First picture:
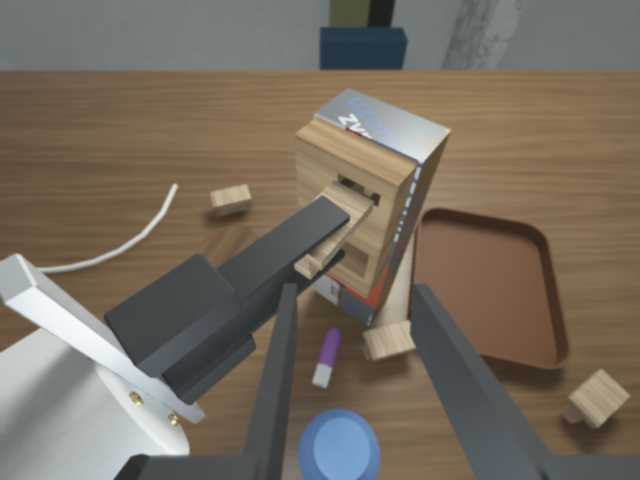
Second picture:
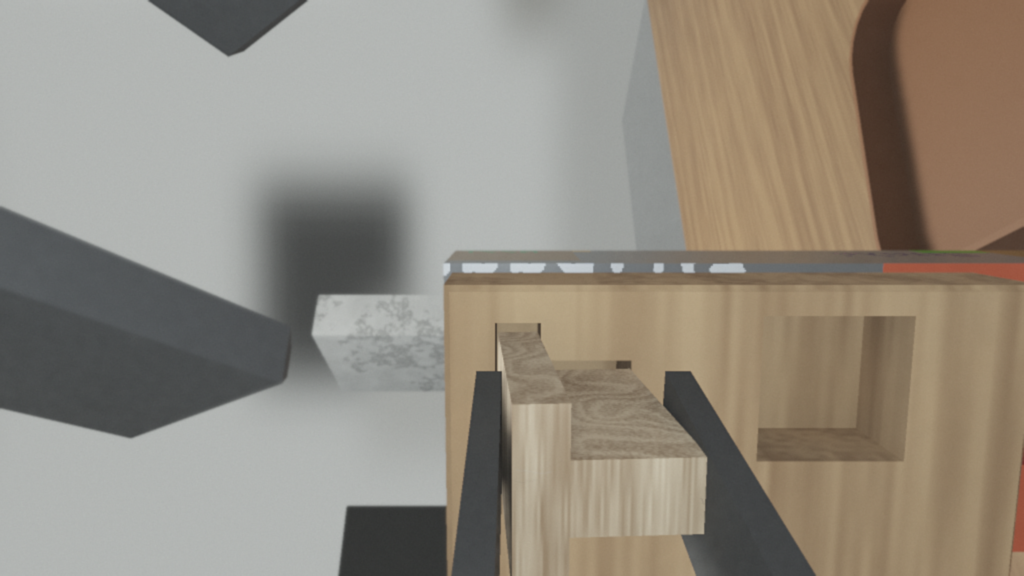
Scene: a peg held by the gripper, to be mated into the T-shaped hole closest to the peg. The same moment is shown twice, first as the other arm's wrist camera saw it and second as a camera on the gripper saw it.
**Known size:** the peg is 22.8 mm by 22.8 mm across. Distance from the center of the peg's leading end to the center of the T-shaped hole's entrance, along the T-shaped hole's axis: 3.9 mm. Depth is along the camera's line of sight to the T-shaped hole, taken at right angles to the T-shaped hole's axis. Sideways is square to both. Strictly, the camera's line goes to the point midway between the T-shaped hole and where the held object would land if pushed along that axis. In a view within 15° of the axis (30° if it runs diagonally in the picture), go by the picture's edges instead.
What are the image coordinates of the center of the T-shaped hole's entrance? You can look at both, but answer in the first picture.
[356, 201]
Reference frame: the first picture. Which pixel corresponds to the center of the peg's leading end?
[351, 206]
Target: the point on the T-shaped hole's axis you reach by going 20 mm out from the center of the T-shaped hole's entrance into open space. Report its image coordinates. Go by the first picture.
[332, 226]
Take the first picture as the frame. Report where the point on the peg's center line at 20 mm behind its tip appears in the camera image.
[328, 232]
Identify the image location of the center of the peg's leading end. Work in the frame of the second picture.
[564, 396]
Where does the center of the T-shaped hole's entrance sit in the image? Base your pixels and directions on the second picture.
[563, 389]
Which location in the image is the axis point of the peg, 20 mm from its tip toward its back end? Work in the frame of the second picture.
[582, 436]
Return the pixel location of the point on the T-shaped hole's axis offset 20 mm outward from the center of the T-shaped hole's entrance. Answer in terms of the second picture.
[572, 428]
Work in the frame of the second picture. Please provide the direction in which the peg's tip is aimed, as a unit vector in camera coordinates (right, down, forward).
[-0.06, -0.14, 0.99]
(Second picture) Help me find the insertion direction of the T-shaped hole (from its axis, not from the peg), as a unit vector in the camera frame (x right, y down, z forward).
[0.00, -0.14, 0.99]
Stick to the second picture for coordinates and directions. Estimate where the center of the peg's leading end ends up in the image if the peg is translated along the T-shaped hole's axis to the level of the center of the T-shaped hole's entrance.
[562, 389]
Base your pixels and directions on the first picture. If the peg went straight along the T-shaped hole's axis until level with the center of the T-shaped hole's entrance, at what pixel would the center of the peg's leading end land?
[356, 201]
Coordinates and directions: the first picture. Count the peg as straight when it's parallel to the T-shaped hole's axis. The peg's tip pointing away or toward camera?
toward
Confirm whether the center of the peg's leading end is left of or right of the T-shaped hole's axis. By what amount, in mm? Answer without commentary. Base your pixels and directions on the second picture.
0.1 mm left
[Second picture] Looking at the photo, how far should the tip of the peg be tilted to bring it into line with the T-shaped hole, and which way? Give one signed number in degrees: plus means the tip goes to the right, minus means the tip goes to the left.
3°
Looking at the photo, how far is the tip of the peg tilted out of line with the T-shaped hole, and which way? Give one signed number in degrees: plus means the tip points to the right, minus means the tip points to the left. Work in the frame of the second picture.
-3°
